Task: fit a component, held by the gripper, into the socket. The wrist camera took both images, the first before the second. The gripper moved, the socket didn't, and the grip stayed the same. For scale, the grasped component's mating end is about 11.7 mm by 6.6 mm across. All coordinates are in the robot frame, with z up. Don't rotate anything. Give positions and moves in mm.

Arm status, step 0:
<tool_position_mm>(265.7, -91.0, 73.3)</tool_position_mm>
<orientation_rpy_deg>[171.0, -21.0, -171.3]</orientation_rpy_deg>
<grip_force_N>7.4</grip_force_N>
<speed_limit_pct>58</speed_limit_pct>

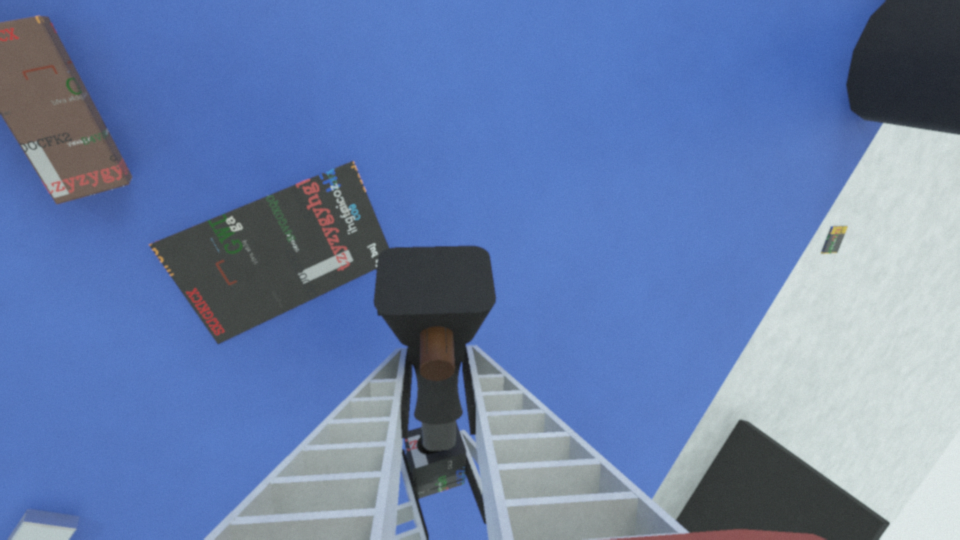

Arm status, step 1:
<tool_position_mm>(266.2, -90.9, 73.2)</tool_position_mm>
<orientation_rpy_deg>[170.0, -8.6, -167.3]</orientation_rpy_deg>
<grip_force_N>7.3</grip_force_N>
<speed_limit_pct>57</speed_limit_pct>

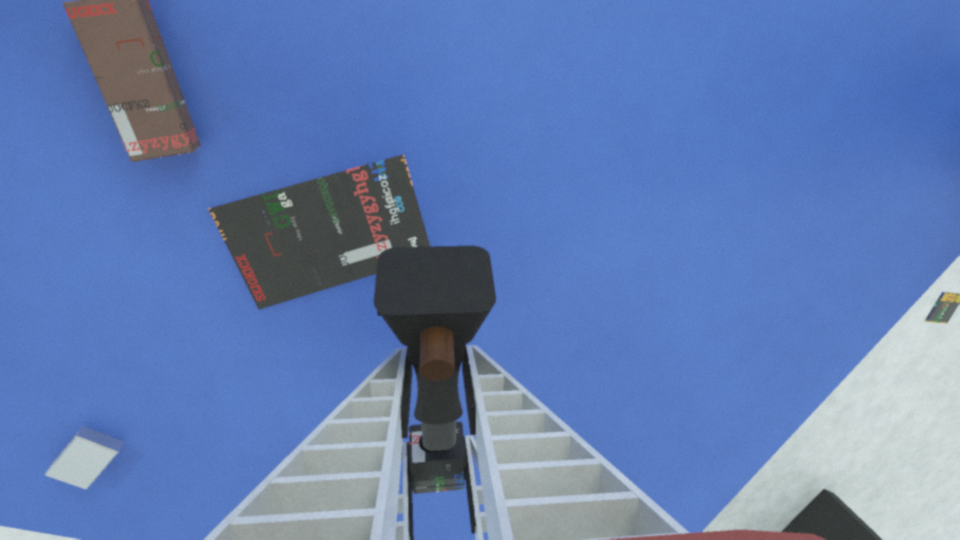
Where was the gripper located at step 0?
(265.7, -91.0, 73.3)
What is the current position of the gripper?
(266.2, -90.9, 73.2)
